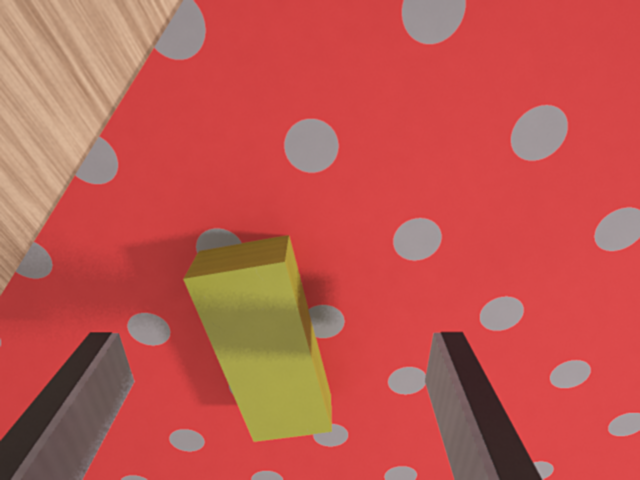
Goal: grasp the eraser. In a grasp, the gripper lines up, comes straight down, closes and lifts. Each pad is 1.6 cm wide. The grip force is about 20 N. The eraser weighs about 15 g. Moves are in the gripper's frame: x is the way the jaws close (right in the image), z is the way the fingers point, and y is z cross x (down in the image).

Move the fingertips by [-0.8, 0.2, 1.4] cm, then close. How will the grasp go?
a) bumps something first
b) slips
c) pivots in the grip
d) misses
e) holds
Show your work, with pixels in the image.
Open fingertips: [120, 325] and [383, 325]
Their height above the table: 0.7 cm
Way in: clear.
The fingers overlap it by 0.6 cm from their tips.
Width at the pads: 2.7 cm
Once gripped, the pads press on it head-on.
Weight: about 15 g
Center of mass: [269, 347], 0.8 cm horizontally from the middle of where it's gripped
The pads can hold that.
Answer: e
